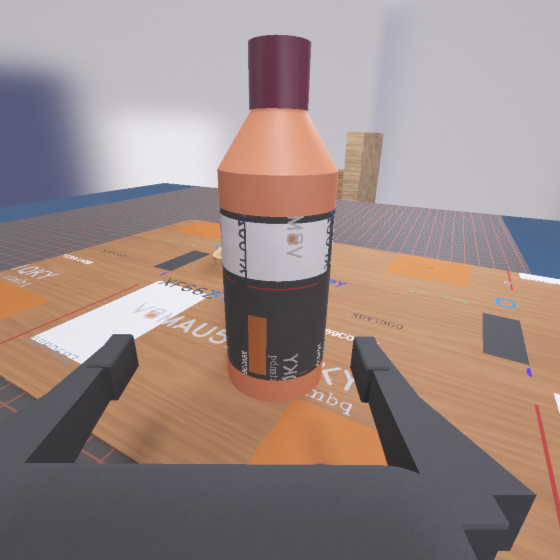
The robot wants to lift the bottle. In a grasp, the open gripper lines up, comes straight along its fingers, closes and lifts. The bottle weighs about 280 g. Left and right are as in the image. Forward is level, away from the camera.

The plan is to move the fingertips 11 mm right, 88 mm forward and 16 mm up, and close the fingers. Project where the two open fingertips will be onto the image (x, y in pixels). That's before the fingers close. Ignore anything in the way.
(215, 232) and (344, 234)

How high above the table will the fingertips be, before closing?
89 mm

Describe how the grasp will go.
It's held firmly, and lifts cleanly.

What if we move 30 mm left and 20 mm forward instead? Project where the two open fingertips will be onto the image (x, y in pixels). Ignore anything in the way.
(77, 318) and (262, 320)

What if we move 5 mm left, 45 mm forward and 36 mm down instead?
(174, 357) and (317, 358)

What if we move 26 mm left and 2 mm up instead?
(55, 344) and (272, 347)
